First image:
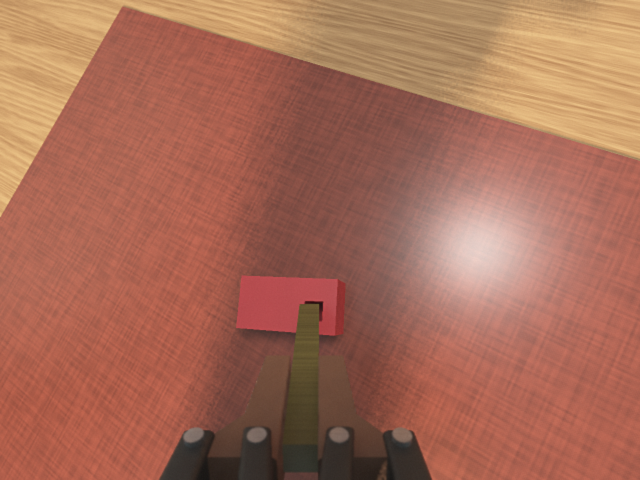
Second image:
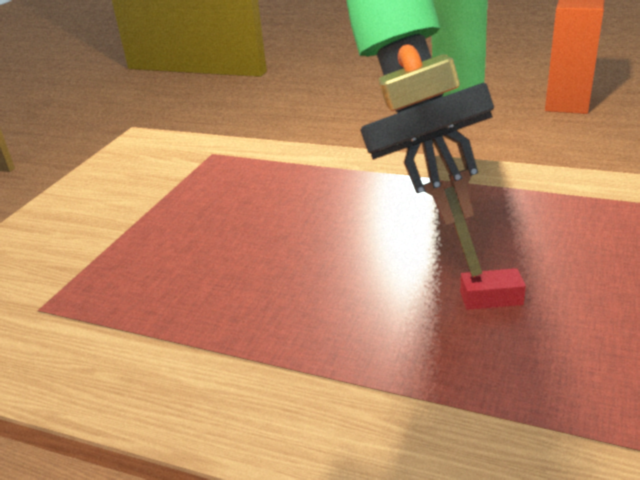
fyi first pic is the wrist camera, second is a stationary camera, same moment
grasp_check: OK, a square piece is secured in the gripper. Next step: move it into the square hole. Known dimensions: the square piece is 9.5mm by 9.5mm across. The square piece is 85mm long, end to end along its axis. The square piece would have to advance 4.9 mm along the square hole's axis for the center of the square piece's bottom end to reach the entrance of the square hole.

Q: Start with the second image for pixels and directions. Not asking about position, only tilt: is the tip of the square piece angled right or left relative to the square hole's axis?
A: right
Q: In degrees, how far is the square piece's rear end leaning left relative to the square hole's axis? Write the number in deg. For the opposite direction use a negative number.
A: +21
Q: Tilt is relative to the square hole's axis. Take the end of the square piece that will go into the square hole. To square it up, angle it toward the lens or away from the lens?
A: Away from the lens
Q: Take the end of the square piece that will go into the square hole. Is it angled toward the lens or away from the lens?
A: Toward the lens
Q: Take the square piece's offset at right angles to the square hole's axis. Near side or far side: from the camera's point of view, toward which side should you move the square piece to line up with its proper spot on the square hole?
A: Near side
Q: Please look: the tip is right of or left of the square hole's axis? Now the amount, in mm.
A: right, 0.3 mm
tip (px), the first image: (309, 312)
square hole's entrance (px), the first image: (313, 310)
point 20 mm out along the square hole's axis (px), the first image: (301, 310)
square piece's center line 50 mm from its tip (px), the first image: (305, 377)
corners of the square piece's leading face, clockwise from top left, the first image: (299, 303), (319, 303), (319, 321), (299, 321)
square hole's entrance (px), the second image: (476, 279)
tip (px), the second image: (476, 274)
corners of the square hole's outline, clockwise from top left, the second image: (469, 276), (480, 275), (482, 281), (472, 282)
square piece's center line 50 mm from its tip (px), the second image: (459, 223)
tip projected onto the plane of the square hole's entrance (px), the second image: (476, 278)
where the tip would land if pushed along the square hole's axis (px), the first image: (312, 312)
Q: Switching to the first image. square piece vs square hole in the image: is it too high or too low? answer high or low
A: low
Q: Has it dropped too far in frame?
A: Yes
